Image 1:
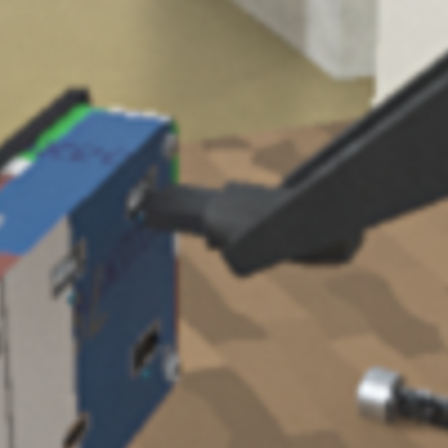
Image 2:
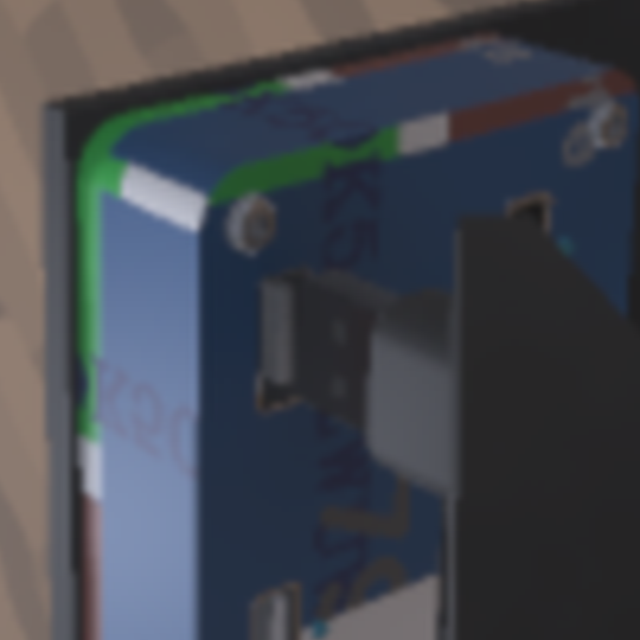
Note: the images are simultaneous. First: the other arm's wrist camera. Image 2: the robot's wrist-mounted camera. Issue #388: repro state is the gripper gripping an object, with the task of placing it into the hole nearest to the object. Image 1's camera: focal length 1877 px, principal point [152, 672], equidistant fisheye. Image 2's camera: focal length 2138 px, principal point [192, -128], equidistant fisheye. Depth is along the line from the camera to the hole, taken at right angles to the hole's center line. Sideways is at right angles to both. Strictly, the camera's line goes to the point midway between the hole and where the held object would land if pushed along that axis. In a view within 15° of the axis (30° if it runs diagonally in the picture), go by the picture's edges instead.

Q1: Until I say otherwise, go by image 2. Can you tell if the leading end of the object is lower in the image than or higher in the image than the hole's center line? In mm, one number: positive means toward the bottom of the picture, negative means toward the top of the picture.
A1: -1.8

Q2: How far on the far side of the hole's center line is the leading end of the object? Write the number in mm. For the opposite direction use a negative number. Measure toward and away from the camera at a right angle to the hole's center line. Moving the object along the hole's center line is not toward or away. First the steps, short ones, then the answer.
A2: Image 2: tip at [316, 334], hole at [283, 340]
Image 1: tip at [155, 204], hole at [142, 194]
Let g be the gap along the axis, d the offset away from image 2's camera, and s the offset downward in image 2
s ≈ -1.8 mm
In image 2 it looks 2.4 mm out along the axis: 0.71 g + 0.7 d = 2.4
In image 1 it looks 1.6 mm across the axis (down is positive): 0.99 d - 0.13 s = 1.6
Solving: g = 2.0 mm, d = 1.4 mm
=> 1.4
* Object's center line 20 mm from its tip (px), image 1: [261, 220]
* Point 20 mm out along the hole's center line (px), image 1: [248, 210]
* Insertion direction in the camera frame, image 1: [-0.93, -0.22, 0.30]
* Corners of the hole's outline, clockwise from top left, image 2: [262, 282], [306, 269], [303, 395], [260, 409]
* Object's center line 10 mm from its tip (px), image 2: [390, 368]
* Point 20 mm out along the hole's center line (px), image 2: [436, 412]
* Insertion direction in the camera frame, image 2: [-0.61, -0.15, 0.78]
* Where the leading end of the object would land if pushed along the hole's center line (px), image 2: [301, 327]
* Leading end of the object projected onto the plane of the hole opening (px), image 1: [144, 203]
